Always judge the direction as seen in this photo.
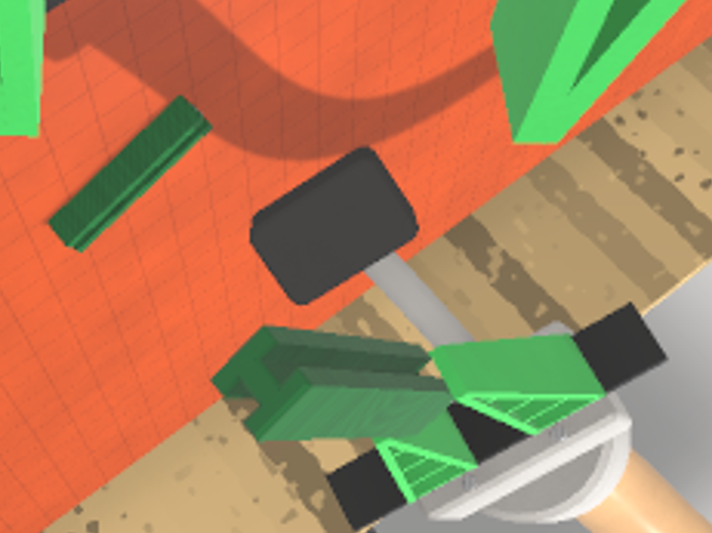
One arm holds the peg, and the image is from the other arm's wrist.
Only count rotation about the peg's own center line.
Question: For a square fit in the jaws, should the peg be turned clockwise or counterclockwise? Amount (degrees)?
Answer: Clockwise, 12°
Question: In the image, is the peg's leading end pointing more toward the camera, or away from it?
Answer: Toward
